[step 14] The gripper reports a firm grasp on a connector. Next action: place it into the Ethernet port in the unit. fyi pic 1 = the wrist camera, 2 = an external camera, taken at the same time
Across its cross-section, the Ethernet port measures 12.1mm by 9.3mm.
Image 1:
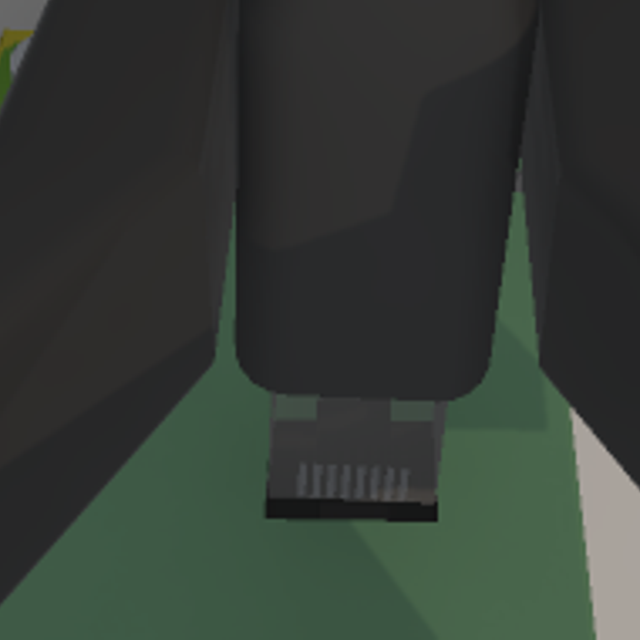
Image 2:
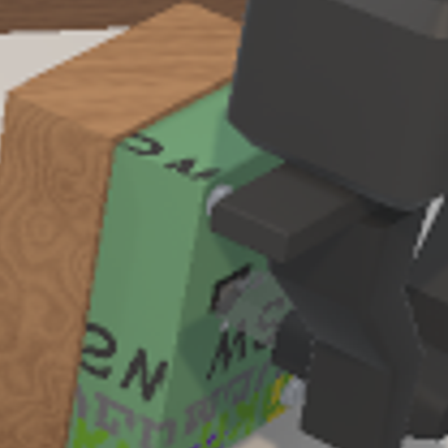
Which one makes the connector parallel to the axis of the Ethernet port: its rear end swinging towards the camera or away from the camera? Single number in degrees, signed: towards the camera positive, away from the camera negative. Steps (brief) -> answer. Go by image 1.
If it were straight, the connector would be seen about 30° from end-on
It's seen about 32° from end-on
Its rear end leans 32 - 30 = 2° away from the camera, so its tip points towards the camera
=> 2
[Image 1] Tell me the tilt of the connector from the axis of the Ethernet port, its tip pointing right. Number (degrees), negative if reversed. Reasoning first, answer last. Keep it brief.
Tip at (352, 455)
30 mm back along its center line: (375, 153)
If it were straight, that would be at (353, 166)
The difference has a component of 22.5 px right
At about 16.36 px/mm, that's 22.5 / 16.36 = 1.4 mm
Its rear end leans asin(1.4 / 30) = 3° that way, so its tip points left
=> -3
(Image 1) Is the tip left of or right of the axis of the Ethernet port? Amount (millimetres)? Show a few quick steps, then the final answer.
Tip at (352, 455), Ethernet port at (352, 468)
Gap along the axis ≈ 1.6 mm
Pushed straight in, it lands at (352, 468)
Its miss has a component of 0.7 px right
Scale that way ≈ 13.89 px/mm
Offset = 0.7 / 13.89 = 0.1 mm
=> 0.1 mm right
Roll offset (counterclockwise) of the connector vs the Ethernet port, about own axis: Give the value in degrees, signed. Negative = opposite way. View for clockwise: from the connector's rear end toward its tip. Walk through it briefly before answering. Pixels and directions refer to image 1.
Across its tip, its midline runs from (271, 451) to (433, 458)
Matched to the Ethernet port, that would run from (271, 451) to (433, 458)
So it's rolled about 0°
=> 0
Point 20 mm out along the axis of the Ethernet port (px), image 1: (352, 289)
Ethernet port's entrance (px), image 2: (230, 288)
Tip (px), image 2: (237, 291)
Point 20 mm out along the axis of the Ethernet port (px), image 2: (318, 330)
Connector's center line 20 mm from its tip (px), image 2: (321, 338)
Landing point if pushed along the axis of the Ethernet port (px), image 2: (230, 288)
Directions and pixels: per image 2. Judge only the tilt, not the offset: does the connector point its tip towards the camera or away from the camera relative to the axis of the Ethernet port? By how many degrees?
1° away
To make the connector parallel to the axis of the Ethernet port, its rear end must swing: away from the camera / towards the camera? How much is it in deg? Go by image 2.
1° away
